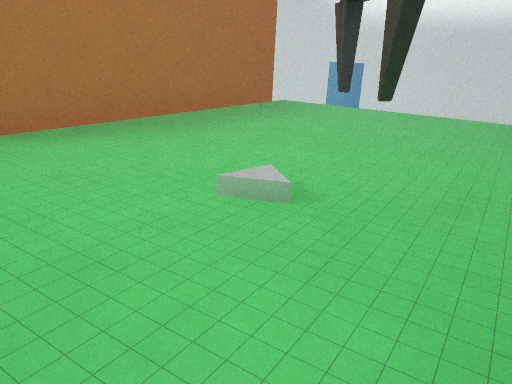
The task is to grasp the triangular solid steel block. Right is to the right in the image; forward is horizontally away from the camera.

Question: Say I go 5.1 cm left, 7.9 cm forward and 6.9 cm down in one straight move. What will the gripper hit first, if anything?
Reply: Nothing
